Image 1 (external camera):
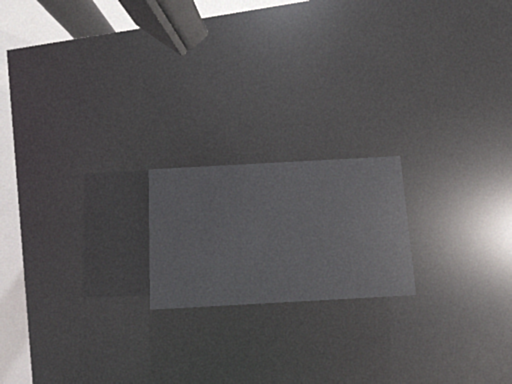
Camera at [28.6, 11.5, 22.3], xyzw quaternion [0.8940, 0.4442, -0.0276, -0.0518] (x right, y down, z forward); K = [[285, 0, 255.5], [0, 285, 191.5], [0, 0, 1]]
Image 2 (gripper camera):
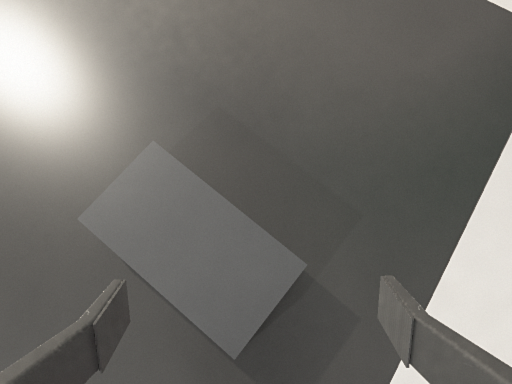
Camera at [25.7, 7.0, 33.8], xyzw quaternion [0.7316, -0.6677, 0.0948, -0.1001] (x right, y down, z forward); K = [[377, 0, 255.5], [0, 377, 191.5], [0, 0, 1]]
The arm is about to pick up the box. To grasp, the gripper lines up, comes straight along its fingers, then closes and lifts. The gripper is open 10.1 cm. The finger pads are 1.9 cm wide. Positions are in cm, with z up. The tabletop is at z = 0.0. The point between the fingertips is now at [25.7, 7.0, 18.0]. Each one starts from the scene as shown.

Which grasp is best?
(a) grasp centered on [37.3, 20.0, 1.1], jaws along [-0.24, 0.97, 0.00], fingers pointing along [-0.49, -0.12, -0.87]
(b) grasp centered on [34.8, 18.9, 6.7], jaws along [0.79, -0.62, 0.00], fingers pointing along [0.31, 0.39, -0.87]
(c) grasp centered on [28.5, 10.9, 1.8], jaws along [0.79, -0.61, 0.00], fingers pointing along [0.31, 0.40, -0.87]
(c)

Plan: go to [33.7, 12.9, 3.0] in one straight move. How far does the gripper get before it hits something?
About 16.6 cm

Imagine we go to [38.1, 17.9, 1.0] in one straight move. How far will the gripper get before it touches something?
All the way

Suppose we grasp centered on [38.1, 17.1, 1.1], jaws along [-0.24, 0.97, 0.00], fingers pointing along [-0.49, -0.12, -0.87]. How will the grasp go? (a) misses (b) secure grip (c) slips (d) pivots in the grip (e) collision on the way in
c

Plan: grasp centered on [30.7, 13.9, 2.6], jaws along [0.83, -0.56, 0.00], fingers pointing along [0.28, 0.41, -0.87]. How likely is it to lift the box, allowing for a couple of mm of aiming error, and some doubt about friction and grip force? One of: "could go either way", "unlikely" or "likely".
likely

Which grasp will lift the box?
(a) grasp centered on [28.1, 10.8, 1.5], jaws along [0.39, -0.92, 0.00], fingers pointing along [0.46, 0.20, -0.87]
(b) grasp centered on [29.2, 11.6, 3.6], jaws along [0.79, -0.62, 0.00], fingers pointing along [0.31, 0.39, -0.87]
(b)
